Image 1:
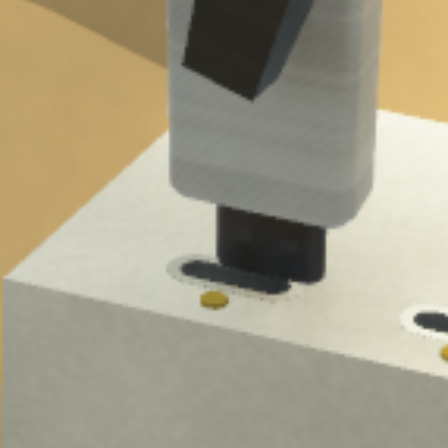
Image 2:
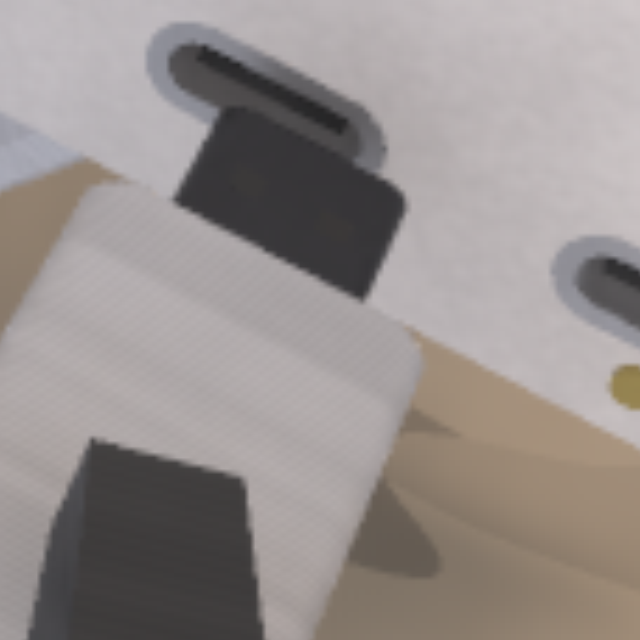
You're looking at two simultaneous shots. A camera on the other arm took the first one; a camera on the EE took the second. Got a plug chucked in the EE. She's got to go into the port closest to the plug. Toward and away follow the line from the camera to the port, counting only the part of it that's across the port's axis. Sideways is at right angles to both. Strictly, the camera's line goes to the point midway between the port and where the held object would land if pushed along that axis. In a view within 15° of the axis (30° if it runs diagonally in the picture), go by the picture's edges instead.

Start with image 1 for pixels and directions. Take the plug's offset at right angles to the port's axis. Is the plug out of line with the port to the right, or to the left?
right
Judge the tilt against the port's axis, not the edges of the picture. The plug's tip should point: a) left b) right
a
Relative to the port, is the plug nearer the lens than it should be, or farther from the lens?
Nearer
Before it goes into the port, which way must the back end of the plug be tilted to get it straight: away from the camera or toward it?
The back end must be tilted 8° away from the camera.
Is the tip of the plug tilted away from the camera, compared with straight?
Yes
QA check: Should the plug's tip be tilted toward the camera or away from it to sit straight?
The tip should be tilted 8° toward the camera.
